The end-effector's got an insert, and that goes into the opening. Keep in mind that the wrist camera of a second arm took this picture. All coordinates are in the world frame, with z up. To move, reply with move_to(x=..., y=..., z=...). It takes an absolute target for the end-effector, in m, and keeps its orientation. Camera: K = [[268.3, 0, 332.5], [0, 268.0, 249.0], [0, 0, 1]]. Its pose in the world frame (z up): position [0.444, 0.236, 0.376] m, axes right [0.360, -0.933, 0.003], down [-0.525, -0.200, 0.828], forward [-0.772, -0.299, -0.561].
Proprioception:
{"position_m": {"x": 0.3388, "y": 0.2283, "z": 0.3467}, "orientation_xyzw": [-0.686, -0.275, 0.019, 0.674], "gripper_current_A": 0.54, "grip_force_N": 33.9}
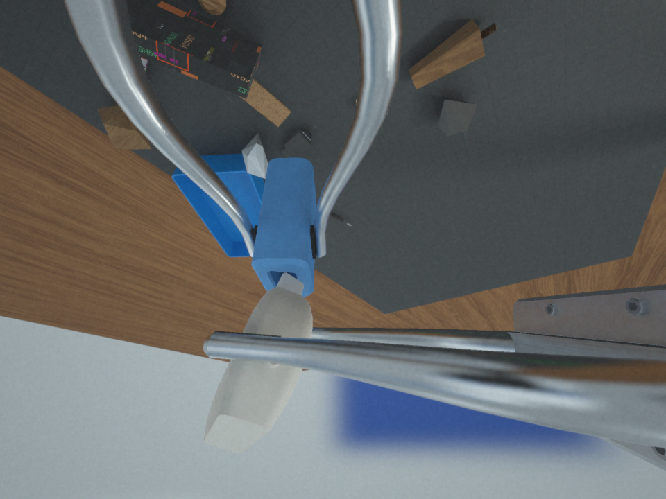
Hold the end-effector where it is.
move_to(x=0.3388, y=0.2283, z=0.3467)
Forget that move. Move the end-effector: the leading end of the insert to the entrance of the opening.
move_to(x=0.3350, y=0.2282, z=0.3406)
